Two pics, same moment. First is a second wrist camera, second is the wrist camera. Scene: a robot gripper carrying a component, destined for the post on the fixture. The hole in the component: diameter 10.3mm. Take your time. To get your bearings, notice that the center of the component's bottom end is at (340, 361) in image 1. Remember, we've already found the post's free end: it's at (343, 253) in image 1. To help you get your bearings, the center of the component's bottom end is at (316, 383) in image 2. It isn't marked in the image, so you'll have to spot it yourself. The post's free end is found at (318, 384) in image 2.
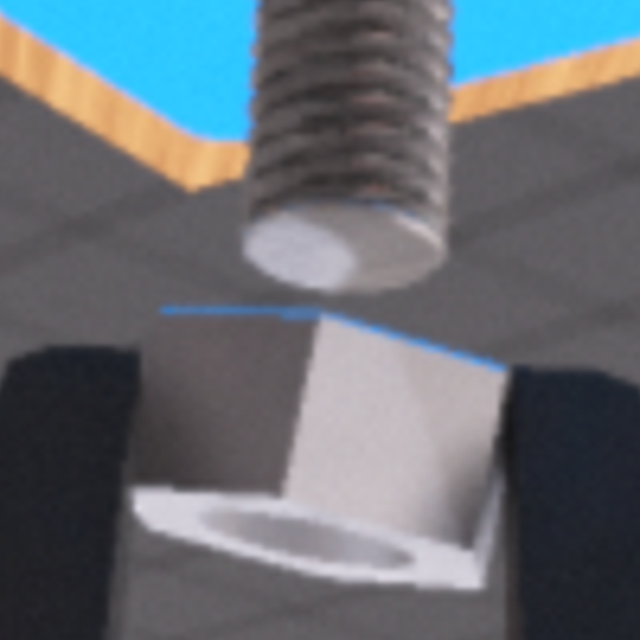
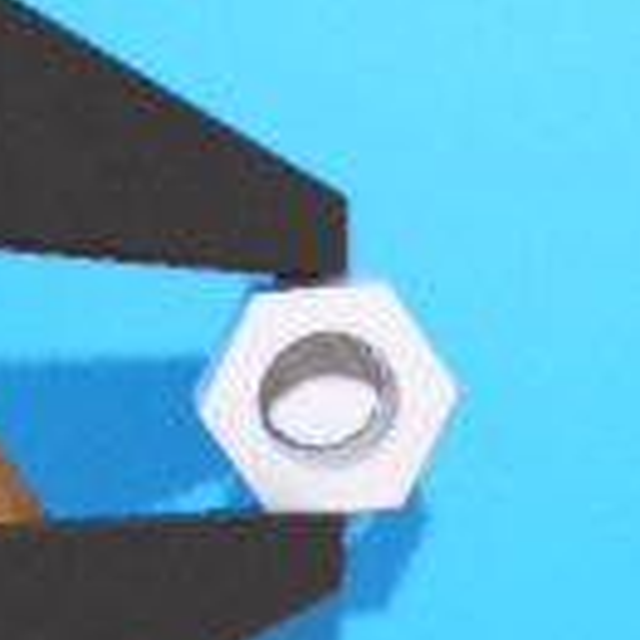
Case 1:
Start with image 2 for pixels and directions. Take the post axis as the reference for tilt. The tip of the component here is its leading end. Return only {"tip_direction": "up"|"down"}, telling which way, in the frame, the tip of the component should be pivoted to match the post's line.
{"tip_direction": "down"}
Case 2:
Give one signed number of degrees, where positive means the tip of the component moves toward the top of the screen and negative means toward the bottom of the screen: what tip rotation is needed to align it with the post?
-9
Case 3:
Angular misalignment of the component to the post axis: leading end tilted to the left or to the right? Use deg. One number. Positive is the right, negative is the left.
-8
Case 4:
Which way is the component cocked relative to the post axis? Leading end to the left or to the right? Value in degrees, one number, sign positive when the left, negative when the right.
8
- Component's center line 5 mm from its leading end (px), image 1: (319, 465)
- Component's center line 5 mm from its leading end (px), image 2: (323, 393)
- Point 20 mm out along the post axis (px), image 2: (307, 383)
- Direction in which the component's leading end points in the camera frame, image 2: [-0.12, -0.17, 0.98]
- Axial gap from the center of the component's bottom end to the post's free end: 5.4 mm
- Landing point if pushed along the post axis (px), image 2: (318, 383)
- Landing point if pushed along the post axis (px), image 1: (345, 254)
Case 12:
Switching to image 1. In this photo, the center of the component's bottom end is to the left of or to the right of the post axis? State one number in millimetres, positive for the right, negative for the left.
0.1
